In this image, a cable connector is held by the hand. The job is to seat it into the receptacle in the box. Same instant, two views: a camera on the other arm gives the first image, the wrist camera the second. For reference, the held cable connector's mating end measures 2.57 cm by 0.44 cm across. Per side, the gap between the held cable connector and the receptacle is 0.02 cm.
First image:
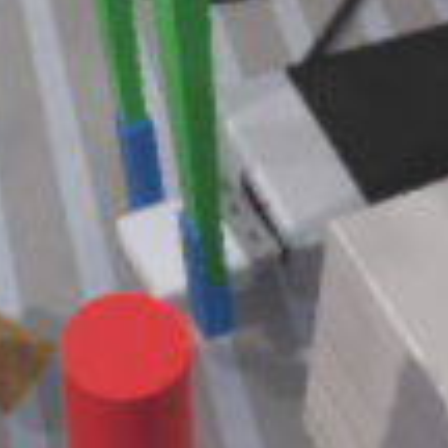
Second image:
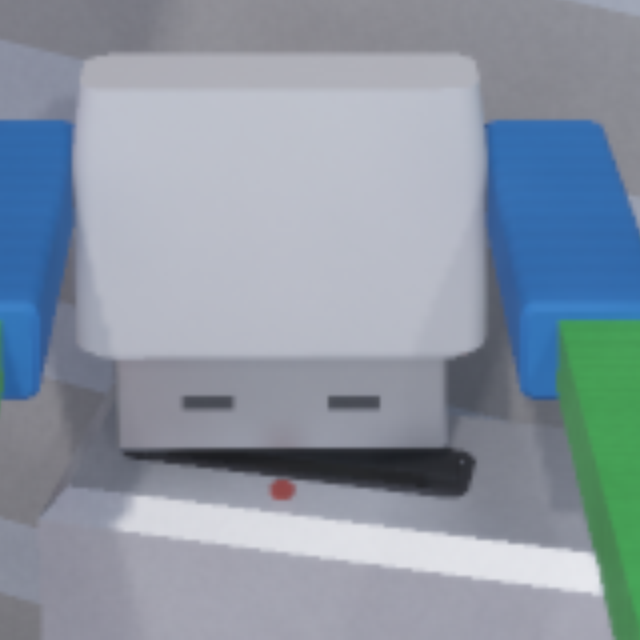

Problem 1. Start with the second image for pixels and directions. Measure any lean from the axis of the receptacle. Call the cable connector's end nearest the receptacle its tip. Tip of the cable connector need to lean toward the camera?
No
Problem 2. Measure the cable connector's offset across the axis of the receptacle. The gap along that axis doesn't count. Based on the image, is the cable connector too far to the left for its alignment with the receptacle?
Yes
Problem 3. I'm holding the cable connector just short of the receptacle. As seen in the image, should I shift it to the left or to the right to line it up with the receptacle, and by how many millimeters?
To the right, 1.2 mm
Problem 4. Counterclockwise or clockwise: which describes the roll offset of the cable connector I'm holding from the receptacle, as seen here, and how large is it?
Counterclockwise, 12.6°.
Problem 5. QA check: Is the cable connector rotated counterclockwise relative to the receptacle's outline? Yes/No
Yes
